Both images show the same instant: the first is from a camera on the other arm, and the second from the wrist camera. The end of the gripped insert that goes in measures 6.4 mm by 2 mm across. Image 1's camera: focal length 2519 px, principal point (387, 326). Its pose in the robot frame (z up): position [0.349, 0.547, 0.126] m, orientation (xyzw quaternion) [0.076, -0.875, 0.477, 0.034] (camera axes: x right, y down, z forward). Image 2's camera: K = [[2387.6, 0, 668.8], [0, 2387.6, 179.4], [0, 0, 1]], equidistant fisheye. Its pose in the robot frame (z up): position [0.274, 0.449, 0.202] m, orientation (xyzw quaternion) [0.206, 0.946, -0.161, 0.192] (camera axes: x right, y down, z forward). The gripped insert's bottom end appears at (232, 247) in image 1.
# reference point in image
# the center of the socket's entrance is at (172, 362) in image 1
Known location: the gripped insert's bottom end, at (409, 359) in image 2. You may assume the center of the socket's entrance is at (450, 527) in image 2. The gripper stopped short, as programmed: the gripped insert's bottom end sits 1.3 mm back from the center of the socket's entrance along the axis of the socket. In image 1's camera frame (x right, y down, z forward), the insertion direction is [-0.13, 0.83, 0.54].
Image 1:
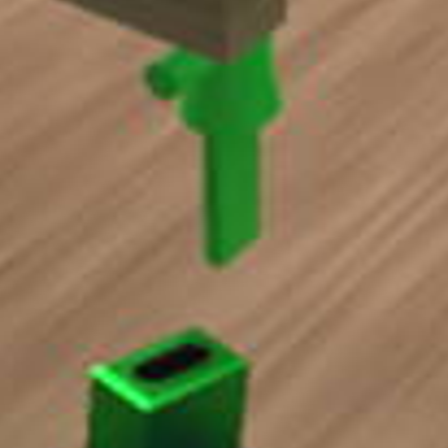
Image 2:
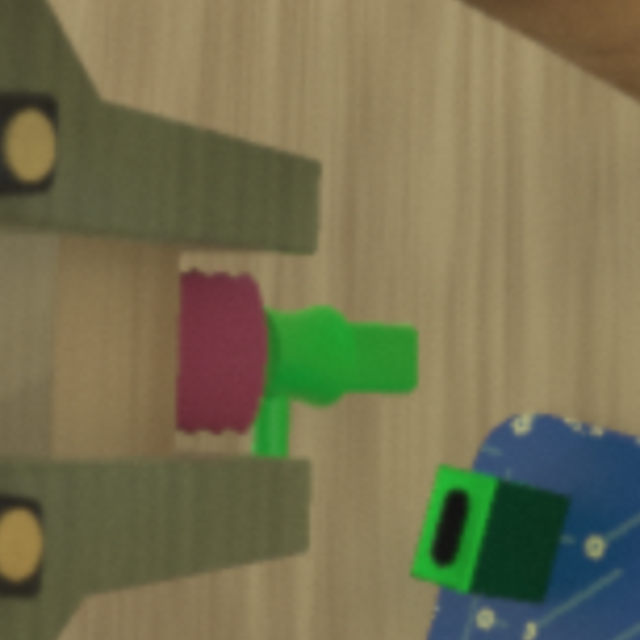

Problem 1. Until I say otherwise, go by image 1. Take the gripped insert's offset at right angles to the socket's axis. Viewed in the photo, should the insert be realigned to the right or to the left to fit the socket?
Left

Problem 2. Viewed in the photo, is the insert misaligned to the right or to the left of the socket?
Right

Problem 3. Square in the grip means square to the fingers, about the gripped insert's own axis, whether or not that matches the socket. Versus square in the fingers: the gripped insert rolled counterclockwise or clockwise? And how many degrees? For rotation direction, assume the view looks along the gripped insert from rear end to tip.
0.0°

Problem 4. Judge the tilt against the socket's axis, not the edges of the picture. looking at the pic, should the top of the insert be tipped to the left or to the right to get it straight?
right

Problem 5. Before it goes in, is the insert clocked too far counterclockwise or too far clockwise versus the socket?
counterclockwise

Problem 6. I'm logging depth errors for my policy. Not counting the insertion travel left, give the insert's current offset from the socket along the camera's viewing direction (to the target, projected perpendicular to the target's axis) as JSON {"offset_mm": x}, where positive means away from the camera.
{"offset_mm": 15.5}

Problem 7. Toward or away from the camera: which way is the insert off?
Away from the camera

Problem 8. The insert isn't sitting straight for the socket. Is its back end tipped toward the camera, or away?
Toward

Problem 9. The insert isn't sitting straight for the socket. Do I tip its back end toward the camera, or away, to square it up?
Away
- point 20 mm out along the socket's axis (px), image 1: (196, 134)
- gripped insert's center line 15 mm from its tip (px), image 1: (230, 93)
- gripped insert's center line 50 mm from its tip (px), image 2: (36, 345)
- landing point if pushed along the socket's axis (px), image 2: (417, 361)
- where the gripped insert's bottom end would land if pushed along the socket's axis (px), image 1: (231, 261)
